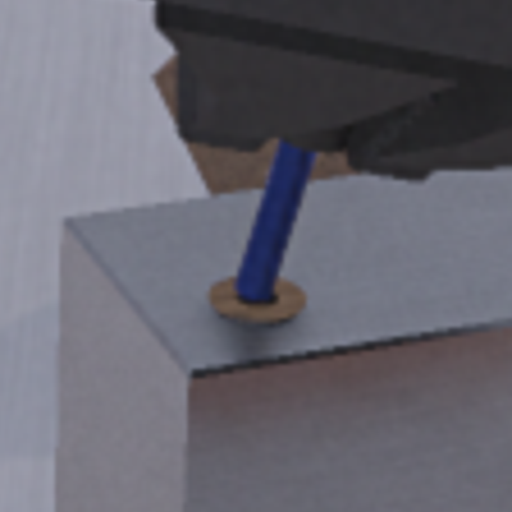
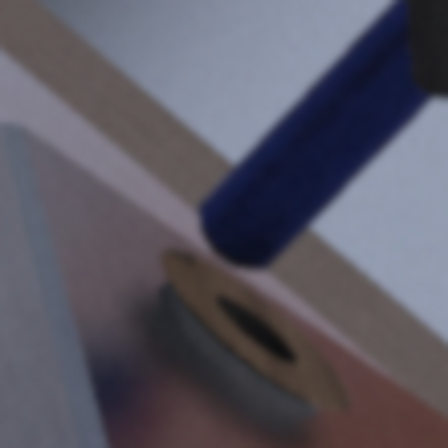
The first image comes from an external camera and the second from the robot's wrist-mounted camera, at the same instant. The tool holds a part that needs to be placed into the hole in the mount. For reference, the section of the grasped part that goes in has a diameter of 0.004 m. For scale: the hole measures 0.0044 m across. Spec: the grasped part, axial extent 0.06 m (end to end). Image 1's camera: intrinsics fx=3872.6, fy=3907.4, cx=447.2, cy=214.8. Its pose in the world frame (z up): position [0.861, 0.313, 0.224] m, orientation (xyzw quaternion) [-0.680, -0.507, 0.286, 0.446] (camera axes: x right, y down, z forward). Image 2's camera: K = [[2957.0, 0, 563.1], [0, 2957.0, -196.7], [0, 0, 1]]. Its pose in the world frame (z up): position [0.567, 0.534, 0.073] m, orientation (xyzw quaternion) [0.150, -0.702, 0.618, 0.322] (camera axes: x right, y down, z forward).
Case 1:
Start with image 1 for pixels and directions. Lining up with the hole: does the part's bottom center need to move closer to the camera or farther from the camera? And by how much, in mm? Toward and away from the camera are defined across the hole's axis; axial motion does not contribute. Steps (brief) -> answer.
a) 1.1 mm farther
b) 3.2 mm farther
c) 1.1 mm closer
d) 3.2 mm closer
Image 1: bottom at (251, 296), hole at (257, 297)
Image 2: bottom at (226, 243), hole at (255, 329)
Let g be the gap along the axis, d the offset away from image 1's camera, and s the offset to the right in image 1
s ≈ -0.7 mm
In image 1 it looks 0.1 mm out along the axis: 0.89 g + 0.46 d = 0.1
In image 2 it looks -3.2 mm across the axis (right is positive): 1.0 d = -3.2
Solving: g = 1.8 mm, d = -3.2 mm
Final answer: b
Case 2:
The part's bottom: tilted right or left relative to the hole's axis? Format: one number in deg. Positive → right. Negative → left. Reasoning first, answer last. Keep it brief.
Bottom at (251, 296)
10 mm back along its center line: (279, 206)
If it were straight, that would be at (255, 205)
The difference has a component of 24.3 px right
At about 10.13 px/mm, that's 24.3 / 10.13 = 2.4 mm
Its upper end leans asin(2.4 / 10) = 14° that way, so its bottom points left
Final answer: -14
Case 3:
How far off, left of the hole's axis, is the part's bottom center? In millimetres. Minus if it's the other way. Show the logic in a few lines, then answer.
Bottom at (251, 296), hole at (257, 297)
Gap along the axis ≈ 1.8 mm
Pushed straight in, it lands at (250, 312)
Its miss has a component of 6.5 px left
Scale that way ≈ 9.97 px/mm
Offset = 6.5 / 9.97 = 0.7 mm
Final answer: 0.7
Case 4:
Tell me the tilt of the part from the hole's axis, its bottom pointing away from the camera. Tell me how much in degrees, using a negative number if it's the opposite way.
-5
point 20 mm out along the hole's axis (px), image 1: (266, 116)
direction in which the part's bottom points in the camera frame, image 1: [-0.30, 0.89, 0.34]
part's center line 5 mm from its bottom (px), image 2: (302, 164)
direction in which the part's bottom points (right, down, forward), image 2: [-0.66, 0.70, 0.27]
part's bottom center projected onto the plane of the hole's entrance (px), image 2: (198, 277)
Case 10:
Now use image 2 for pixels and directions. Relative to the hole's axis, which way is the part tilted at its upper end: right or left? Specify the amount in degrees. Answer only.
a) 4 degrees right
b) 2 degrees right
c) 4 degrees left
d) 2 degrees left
a
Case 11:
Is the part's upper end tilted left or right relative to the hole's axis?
right
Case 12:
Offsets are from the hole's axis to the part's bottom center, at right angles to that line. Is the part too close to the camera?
No.
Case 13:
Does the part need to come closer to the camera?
Yes.
